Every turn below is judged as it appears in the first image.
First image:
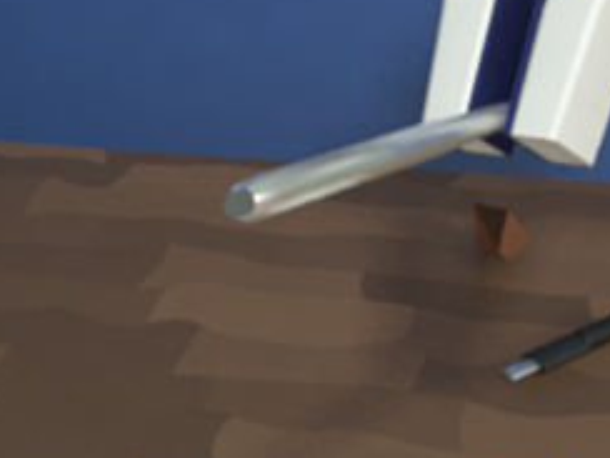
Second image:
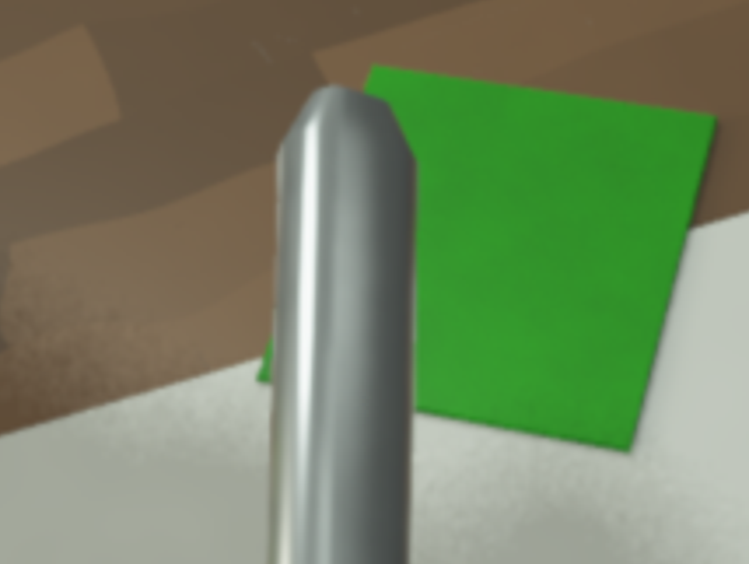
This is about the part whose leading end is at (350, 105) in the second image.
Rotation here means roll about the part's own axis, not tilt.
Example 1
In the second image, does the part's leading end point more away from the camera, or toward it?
Away

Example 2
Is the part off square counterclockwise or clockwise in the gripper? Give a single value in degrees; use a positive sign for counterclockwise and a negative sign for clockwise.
27
